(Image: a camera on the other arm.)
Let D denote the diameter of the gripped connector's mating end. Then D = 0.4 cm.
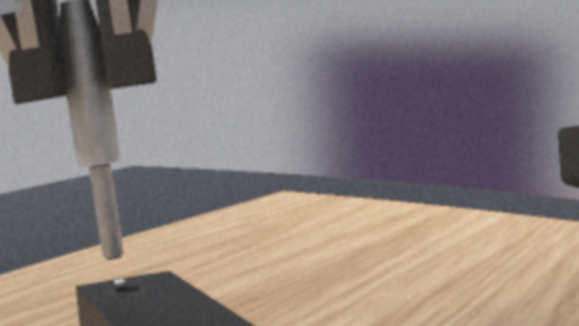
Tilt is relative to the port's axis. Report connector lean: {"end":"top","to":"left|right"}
{"end":"top","to":"left"}

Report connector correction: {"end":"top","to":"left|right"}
{"end":"top","to":"right"}

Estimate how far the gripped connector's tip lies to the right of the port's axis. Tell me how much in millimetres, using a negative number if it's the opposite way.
-2.0

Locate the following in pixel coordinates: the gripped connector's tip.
[113, 257]

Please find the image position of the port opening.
[127, 289]

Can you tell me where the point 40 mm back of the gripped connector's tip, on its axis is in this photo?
[81, 42]

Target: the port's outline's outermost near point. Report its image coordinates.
[127, 293]

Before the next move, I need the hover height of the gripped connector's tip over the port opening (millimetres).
6.5 mm

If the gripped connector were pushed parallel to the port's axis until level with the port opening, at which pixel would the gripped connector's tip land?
[116, 290]

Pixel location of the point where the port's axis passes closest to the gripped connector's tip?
[124, 256]

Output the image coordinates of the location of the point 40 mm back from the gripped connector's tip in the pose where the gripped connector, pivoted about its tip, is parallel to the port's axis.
[95, 41]

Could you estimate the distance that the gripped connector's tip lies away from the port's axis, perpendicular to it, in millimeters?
2.1 mm
